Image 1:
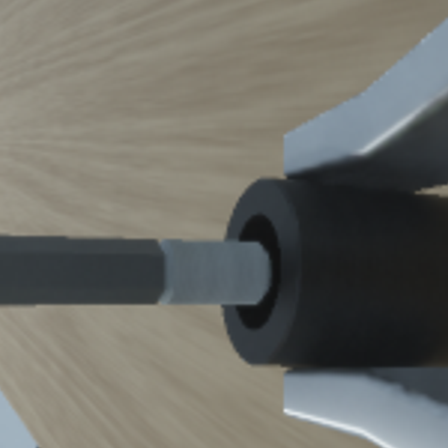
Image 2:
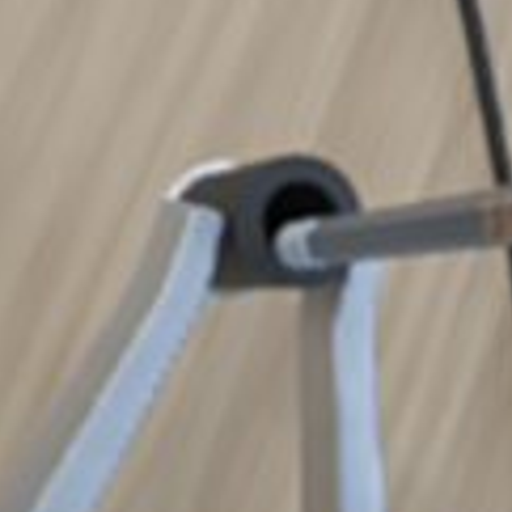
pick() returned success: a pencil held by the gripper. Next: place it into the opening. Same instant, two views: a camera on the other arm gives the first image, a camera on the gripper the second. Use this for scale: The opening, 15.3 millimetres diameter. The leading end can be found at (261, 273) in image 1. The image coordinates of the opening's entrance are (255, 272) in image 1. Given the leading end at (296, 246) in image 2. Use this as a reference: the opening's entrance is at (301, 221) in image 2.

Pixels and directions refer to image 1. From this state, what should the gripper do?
Tilt the pencil's back end 2 degrees up in the image, pivoting on its leading end. Shift the pencil 0.49 cm away from the camera. Then slide it straight in.
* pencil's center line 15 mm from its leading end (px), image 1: (147, 272)
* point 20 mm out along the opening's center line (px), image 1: (107, 264)
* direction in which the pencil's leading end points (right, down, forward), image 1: [0.92, -0.03, 0.40]
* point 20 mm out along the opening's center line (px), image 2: (347, 215)
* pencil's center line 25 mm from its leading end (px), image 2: (349, 238)
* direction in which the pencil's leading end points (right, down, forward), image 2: [-0.53, 0.01, 0.85]
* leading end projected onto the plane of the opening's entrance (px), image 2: (294, 246)
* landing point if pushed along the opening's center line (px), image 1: (271, 273)
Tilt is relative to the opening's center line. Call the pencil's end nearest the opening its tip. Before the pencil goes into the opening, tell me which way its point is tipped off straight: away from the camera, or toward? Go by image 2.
Away
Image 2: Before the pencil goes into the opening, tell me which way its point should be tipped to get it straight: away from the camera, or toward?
Toward
